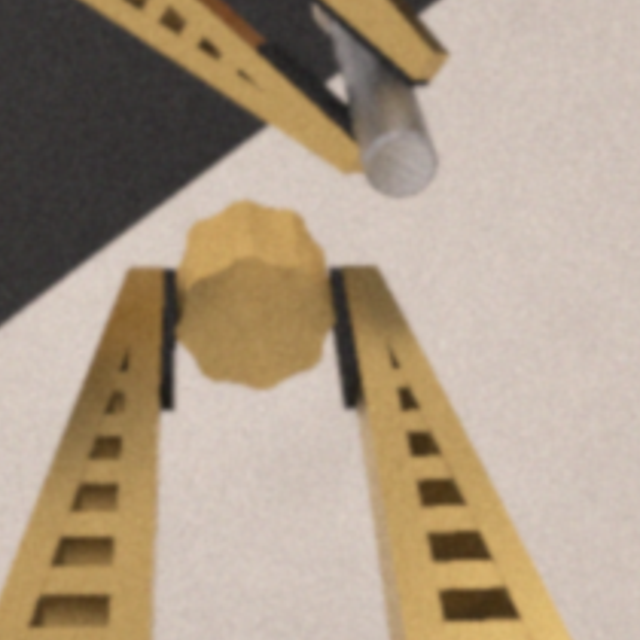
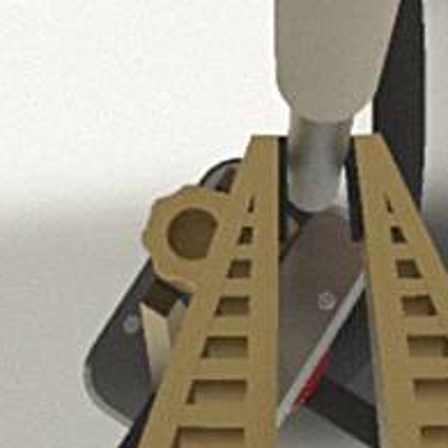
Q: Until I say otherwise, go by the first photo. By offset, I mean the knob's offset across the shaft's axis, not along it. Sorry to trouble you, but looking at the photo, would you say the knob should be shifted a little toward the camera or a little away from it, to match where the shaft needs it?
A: toward
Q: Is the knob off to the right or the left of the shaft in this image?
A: The left
